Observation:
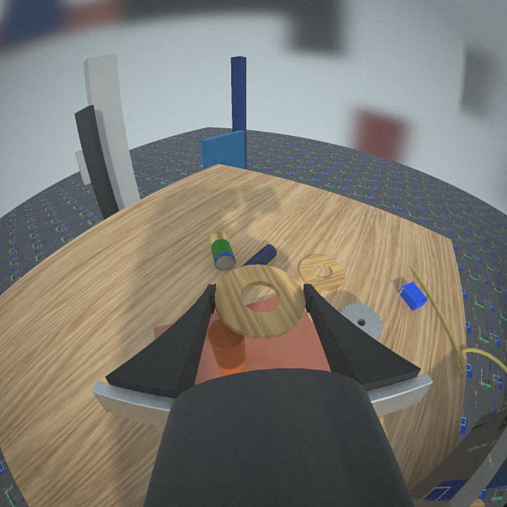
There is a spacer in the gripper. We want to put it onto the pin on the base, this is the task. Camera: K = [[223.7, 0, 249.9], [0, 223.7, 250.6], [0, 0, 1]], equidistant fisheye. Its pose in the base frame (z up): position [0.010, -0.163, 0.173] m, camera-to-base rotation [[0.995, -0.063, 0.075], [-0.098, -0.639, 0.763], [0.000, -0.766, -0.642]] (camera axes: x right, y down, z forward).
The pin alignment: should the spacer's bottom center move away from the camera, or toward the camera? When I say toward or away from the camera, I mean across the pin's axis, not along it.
toward

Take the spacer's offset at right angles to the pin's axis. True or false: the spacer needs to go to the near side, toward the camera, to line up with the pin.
True

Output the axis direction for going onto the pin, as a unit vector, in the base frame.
[0.00, 0.00, -1.00]

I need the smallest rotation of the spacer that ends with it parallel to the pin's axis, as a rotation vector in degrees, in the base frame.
[0, -4, 0]

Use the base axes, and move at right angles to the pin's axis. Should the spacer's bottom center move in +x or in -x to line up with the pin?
-x

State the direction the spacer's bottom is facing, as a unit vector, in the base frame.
[-0.07, 0.00, -1.00]

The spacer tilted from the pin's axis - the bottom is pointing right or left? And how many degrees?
left, 4°

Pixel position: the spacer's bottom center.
(260, 299)

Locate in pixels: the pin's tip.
(226, 332)

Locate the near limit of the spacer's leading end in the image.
(264, 339)

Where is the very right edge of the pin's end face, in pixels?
(244, 332)

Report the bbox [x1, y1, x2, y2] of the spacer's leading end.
[215, 268, 303, 339]

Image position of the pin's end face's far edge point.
(226, 317)

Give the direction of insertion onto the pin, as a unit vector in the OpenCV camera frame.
[0.00, 0.77, 0.64]

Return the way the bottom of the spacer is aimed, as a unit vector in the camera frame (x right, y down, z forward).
[-0.07, 0.77, 0.64]

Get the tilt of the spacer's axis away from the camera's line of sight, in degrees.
38°

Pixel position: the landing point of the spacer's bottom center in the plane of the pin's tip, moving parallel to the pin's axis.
(259, 310)
